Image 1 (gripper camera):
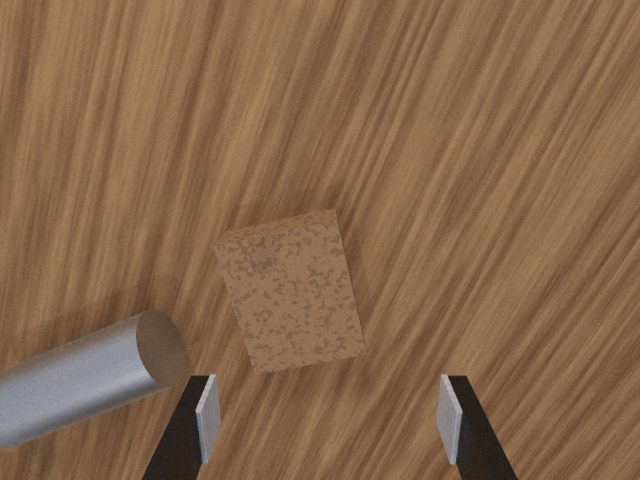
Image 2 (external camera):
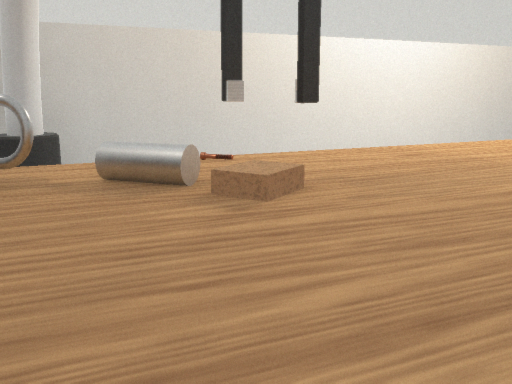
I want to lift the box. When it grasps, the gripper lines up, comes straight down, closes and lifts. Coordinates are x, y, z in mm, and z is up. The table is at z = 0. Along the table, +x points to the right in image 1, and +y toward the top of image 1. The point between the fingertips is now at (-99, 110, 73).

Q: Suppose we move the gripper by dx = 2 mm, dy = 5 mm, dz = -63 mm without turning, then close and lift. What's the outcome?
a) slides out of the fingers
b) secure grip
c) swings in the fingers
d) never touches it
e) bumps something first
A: e

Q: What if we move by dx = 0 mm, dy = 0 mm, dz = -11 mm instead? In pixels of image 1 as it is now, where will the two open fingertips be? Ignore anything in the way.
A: (226, 376) and (430, 376)

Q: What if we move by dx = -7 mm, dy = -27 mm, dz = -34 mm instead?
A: (225, 397) and (393, 397)

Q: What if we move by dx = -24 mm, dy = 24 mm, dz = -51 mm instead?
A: (186, 265) and (354, 264)

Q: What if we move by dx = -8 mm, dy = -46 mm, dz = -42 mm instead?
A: (230, 419) and (386, 420)

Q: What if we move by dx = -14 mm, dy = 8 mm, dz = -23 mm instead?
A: (195, 336) and (386, 336)
